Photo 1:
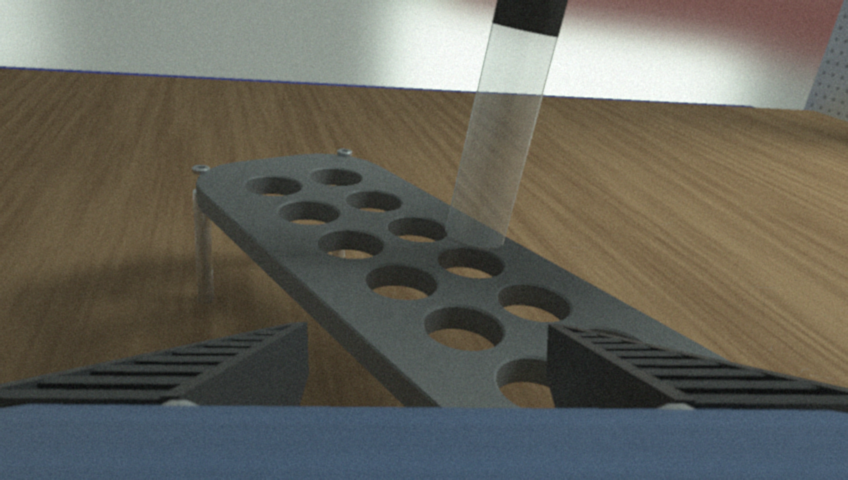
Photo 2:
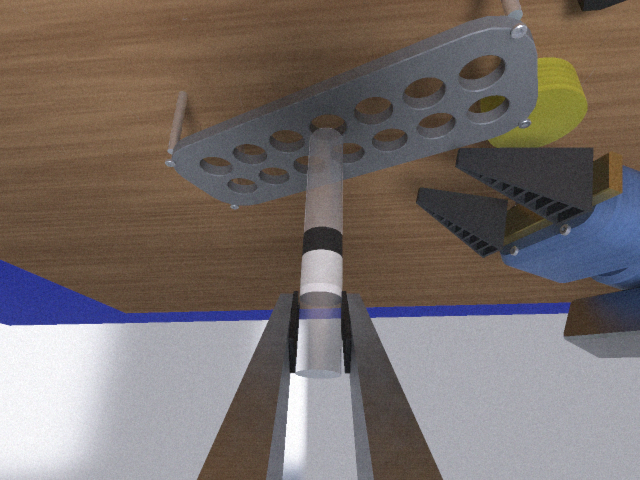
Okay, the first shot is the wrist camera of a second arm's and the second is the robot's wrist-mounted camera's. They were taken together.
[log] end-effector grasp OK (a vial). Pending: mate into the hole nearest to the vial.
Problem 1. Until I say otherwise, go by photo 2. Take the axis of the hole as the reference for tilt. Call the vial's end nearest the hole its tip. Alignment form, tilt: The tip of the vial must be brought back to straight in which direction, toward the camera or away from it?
The tip must be brought back 5° toward the camera.
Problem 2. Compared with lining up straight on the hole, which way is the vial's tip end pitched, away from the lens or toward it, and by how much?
Away from the lens, 5°
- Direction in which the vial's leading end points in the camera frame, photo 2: [0.03, -0.87, 0.49]
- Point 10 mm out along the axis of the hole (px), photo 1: (476, 224)
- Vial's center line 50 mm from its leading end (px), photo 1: (525, 26)
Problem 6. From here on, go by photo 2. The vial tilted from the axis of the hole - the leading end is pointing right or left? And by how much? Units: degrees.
Right, 2°
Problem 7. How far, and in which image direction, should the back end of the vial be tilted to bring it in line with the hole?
2° to the right
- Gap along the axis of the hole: 5.8 mm
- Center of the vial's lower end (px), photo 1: (473, 238)
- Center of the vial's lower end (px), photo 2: (326, 138)
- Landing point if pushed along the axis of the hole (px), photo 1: (470, 259)
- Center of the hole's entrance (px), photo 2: (328, 128)
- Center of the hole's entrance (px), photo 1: (470, 261)
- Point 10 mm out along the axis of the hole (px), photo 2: (328, 146)
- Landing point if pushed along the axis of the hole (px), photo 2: (326, 128)
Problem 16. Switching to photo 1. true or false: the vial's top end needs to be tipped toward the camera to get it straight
true
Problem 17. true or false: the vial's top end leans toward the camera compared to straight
false
